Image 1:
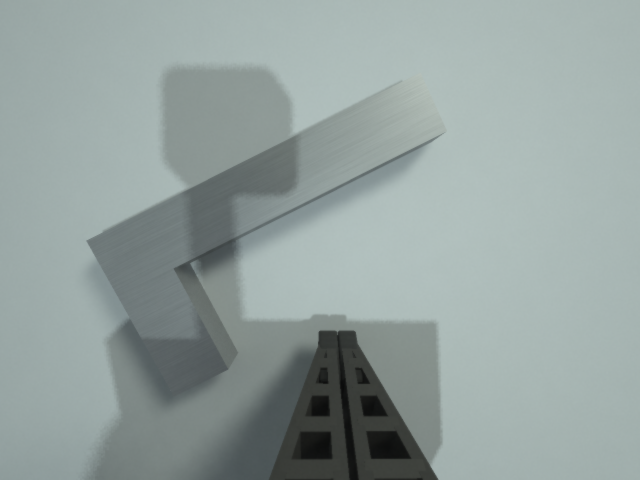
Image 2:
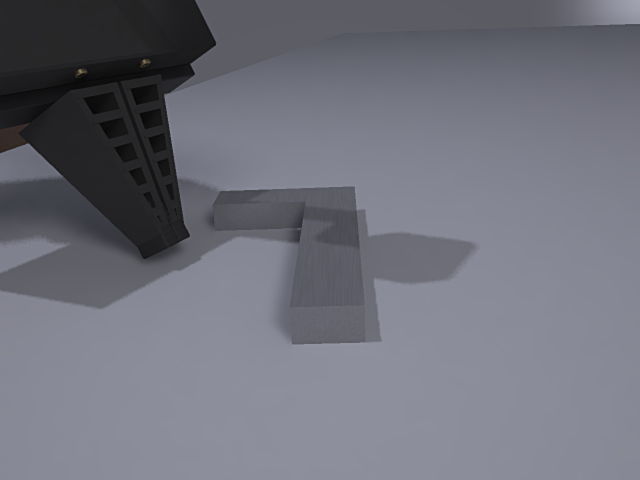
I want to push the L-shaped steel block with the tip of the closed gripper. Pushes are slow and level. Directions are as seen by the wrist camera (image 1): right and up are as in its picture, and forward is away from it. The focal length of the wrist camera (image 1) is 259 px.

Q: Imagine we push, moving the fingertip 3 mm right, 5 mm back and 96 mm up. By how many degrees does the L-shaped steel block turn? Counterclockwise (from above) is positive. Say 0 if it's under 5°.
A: 24
